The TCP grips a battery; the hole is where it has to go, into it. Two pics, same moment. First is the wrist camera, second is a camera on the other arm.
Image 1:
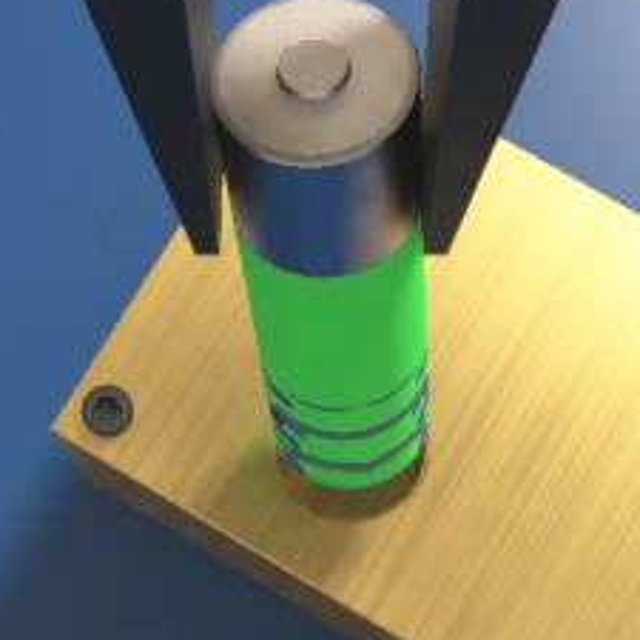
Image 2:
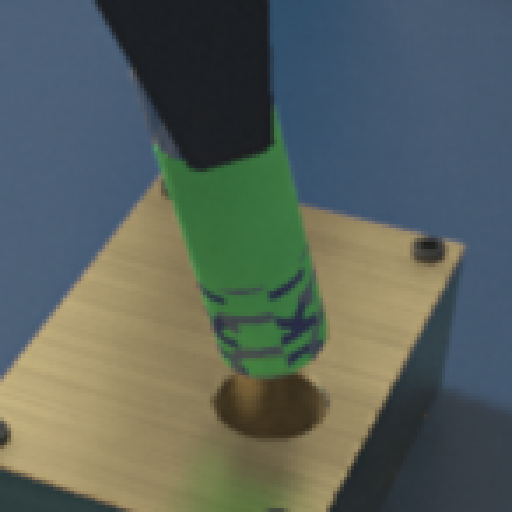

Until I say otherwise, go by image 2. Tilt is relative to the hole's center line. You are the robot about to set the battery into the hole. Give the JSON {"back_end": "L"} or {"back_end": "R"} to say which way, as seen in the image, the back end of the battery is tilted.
{"back_end": "L"}
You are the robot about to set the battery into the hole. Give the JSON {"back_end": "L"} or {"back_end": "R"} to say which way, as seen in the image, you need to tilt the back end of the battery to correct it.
{"back_end": "R"}
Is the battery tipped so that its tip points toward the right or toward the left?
Its tip points toward the right.
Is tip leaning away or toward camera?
away
